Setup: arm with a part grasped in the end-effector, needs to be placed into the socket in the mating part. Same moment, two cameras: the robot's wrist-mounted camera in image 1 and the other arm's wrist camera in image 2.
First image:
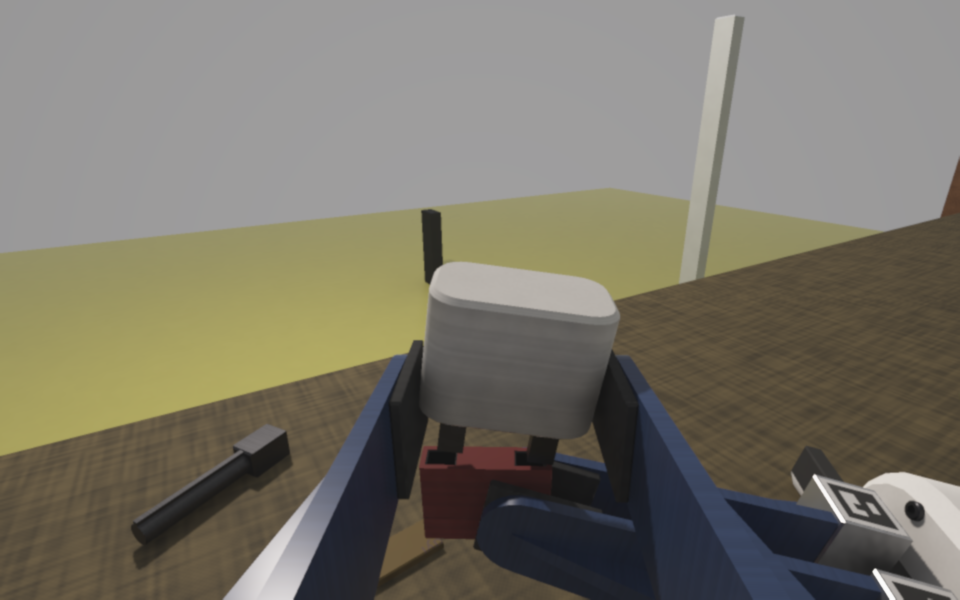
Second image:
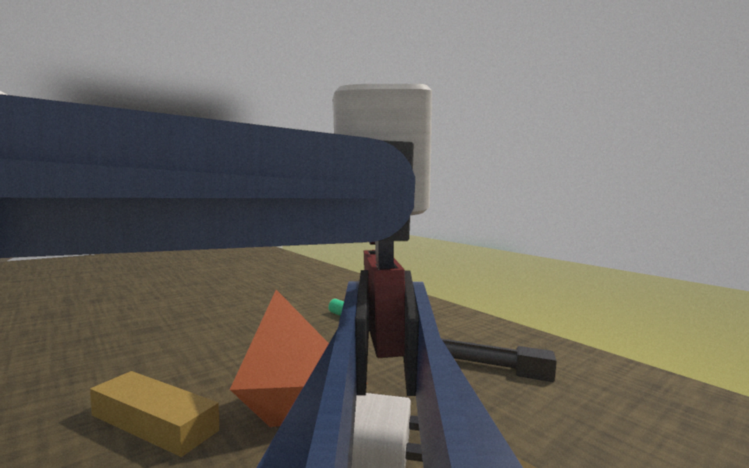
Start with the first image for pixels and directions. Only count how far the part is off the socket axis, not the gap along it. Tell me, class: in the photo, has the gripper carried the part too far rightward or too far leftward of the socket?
It has carried it too far rightward.

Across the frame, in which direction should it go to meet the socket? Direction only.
left

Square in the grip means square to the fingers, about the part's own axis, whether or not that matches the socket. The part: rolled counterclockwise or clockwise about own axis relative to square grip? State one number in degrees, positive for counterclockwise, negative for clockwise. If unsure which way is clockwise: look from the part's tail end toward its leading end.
0

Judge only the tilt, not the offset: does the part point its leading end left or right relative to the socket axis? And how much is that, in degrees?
Left, 8°

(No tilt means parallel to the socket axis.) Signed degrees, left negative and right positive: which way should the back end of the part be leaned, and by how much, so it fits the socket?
-8°

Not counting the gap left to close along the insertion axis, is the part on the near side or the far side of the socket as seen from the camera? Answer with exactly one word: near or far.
near
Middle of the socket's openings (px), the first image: (485,457)
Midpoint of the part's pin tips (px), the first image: (494,453)
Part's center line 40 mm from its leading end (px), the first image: (521,307)
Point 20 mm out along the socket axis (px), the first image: (484,389)
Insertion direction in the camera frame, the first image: [0.02, 0.92, 0.40]
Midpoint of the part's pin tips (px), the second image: (379,253)
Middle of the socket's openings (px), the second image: (381,258)
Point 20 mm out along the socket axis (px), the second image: (379,191)
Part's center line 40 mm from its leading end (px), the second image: (376,110)
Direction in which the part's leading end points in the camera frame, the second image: [0.02, 0.96, 0.27]
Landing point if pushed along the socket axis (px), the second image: (379,260)
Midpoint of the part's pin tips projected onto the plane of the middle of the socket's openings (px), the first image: (494,460)

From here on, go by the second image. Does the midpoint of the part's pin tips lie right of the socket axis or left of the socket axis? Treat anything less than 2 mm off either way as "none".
none
